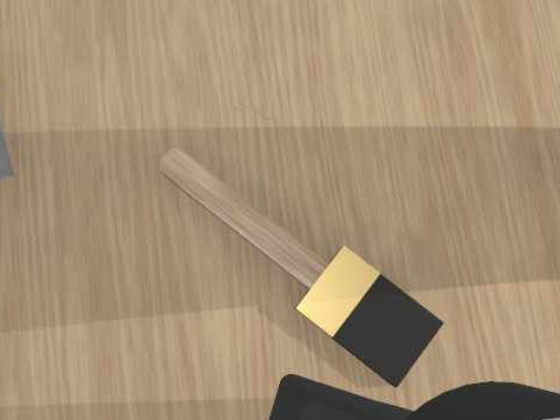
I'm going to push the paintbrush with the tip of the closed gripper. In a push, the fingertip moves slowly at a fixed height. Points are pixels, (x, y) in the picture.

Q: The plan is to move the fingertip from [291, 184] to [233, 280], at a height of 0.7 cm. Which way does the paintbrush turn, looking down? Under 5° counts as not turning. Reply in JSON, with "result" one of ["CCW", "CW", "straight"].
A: {"result": "CCW"}
